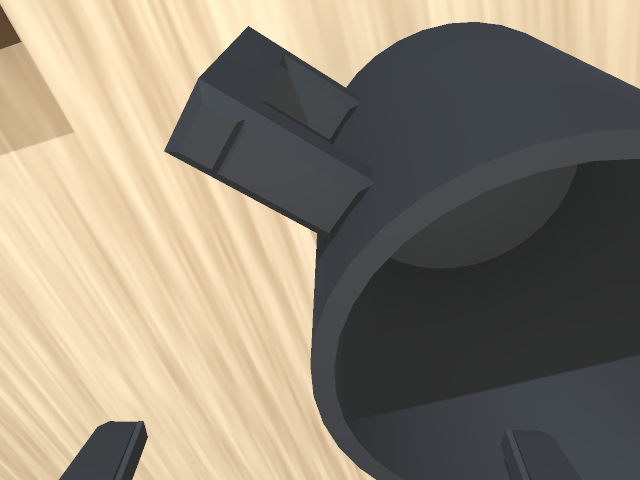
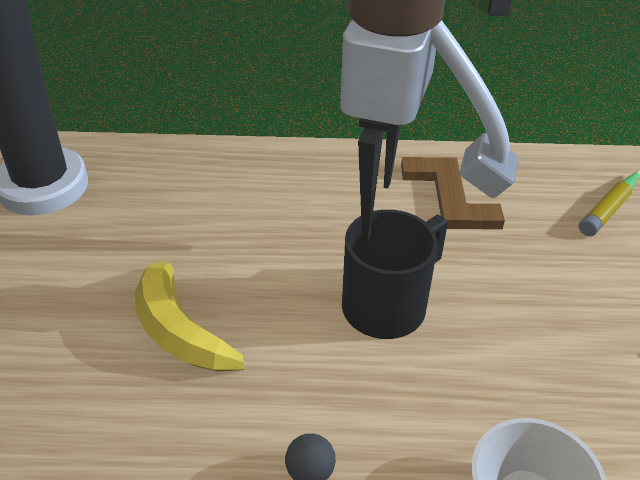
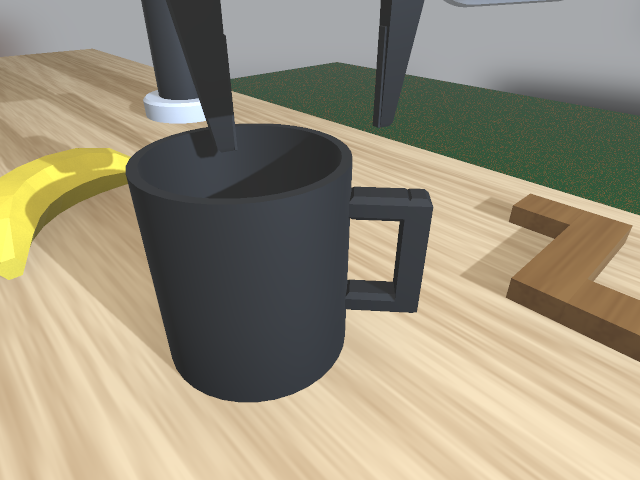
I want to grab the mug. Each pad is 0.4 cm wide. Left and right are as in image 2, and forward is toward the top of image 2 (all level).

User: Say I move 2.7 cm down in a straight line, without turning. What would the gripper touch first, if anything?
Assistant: Nothing
